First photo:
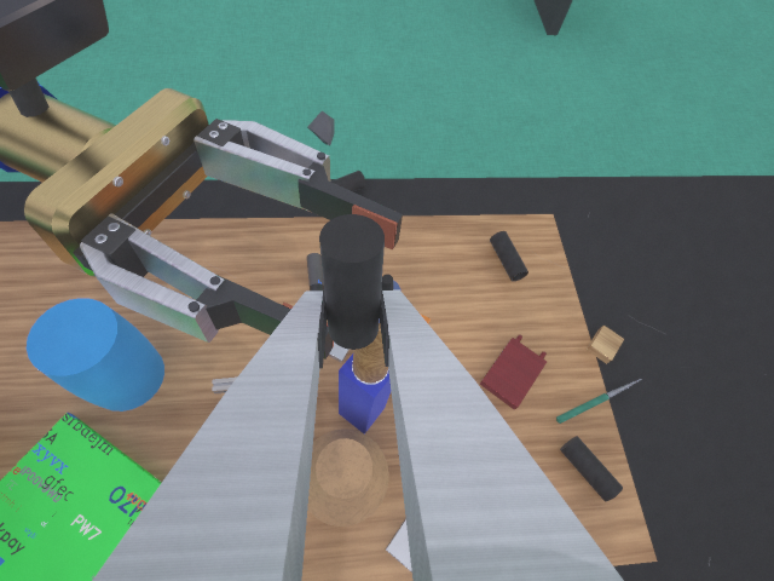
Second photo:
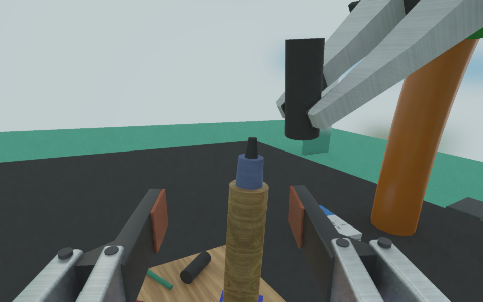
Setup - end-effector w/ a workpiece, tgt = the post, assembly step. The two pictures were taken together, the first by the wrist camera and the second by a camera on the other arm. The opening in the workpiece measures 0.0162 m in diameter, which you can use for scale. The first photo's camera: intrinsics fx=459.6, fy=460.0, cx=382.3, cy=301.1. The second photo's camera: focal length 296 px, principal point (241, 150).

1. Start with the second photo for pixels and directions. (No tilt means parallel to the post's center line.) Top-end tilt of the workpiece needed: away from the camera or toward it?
The top end needs tilting 7° away from the camera.
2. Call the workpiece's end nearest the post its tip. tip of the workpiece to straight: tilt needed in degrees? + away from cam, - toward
-7°
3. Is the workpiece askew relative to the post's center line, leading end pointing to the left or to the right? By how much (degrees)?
5° right
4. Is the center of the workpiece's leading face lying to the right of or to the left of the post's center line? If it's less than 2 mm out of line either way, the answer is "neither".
right
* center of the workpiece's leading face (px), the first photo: (353, 327)
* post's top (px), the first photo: (387, 279)
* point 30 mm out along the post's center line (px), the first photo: (395, 237)
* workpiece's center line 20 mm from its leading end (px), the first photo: (353, 297)
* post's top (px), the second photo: (252, 137)
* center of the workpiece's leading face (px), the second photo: (301, 135)
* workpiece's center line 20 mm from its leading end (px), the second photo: (303, 99)
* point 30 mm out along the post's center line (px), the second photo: (256, 82)
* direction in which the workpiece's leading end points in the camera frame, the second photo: [0.04, 0.93, 0.35]
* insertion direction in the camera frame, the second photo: [-0.06, 0.97, 0.25]
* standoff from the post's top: 3.1 mm
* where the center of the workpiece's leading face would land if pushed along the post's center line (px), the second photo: (301, 140)
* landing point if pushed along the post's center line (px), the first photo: (353, 331)
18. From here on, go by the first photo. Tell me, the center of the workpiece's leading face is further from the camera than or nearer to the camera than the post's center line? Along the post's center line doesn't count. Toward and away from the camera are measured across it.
nearer
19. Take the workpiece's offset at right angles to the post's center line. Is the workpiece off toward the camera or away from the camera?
toward the camera
